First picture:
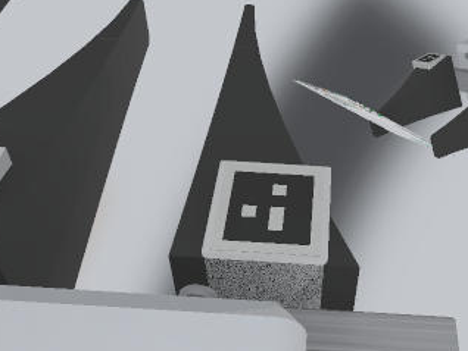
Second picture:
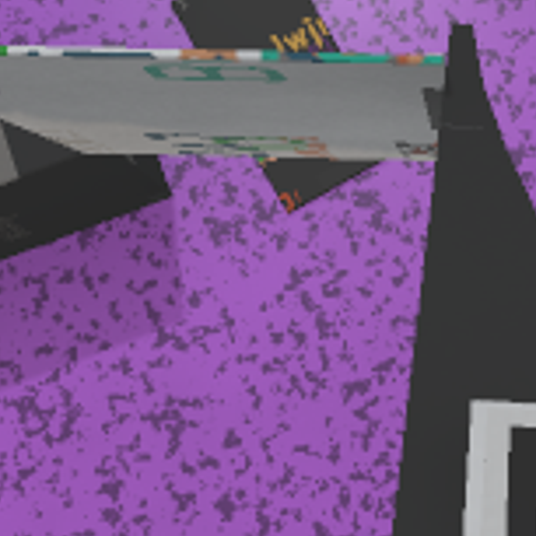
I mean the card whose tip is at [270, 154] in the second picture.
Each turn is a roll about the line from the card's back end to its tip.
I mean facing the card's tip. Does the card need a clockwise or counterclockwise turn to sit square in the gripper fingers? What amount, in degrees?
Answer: Counterclockwise, 2.3°
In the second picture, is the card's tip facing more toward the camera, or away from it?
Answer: Away
